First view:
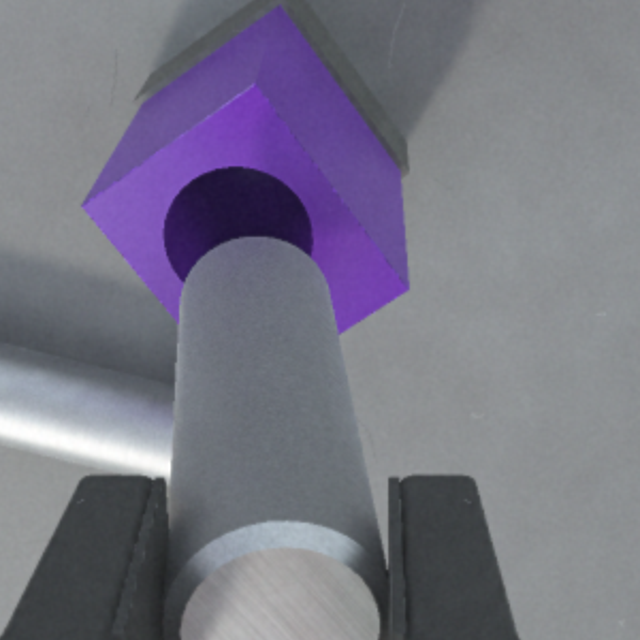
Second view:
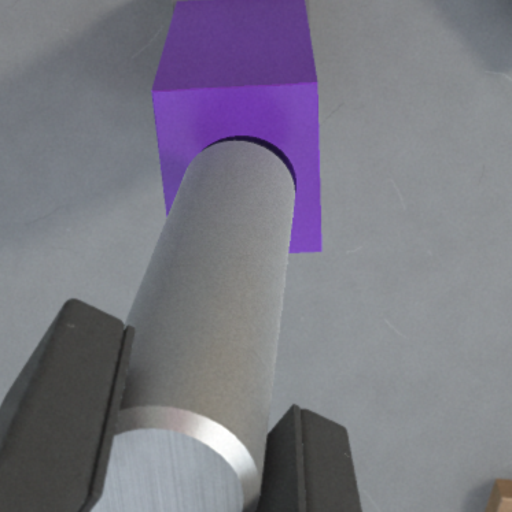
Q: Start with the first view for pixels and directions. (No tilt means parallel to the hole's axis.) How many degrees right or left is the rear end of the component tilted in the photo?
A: 6° right.

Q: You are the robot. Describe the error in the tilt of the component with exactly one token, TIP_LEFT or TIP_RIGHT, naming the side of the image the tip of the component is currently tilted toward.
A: TIP_LEFT

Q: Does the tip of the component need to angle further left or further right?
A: Further right

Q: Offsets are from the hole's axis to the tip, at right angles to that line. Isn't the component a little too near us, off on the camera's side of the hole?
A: No

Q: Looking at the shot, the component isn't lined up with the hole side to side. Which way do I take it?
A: Left

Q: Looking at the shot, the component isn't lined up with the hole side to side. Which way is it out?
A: Right
